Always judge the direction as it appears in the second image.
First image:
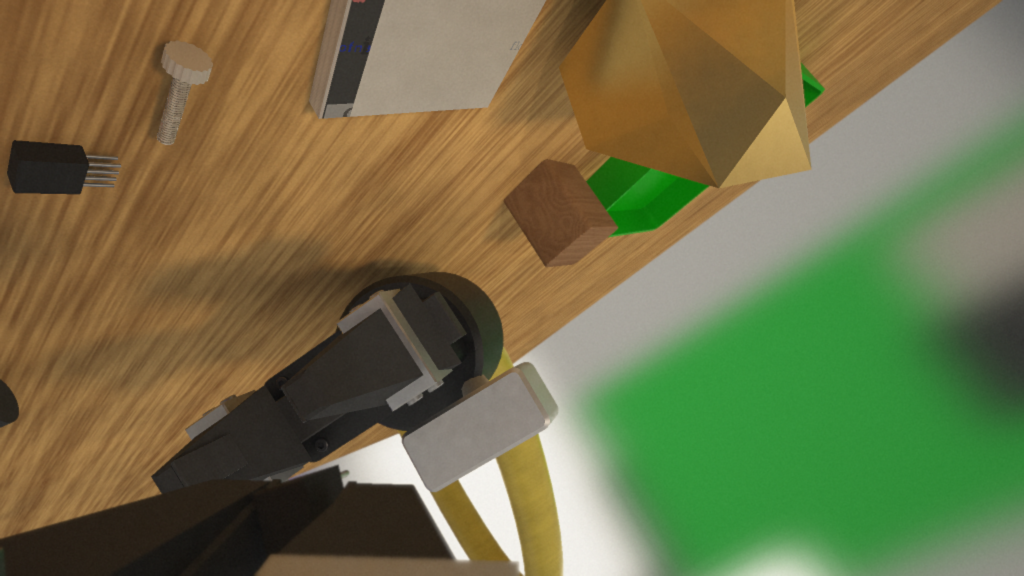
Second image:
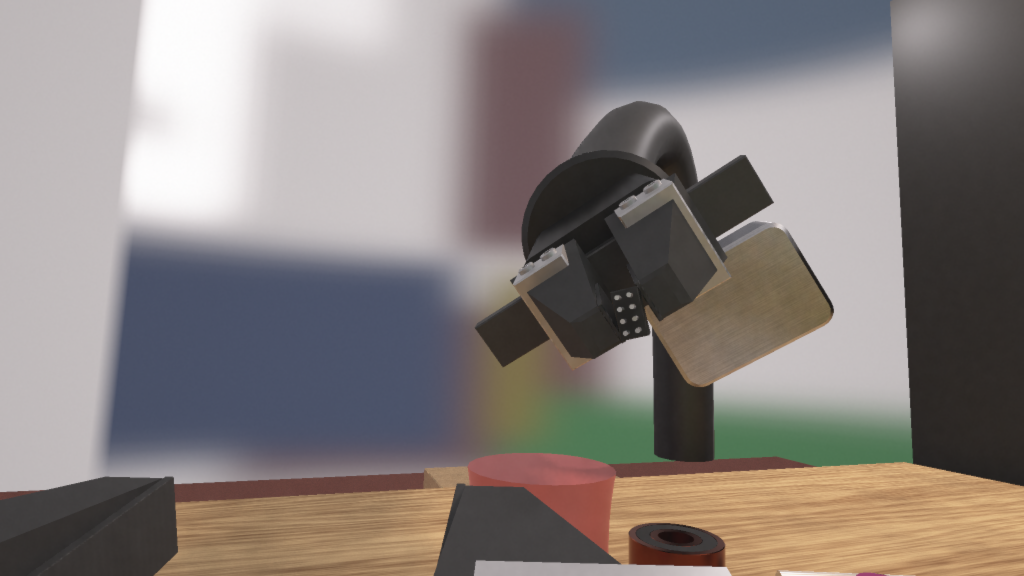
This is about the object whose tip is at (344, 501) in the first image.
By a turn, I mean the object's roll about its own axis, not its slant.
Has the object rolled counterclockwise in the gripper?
No
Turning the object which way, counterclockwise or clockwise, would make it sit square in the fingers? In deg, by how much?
Counterclockwise, 18.2°
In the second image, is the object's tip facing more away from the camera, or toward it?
Toward
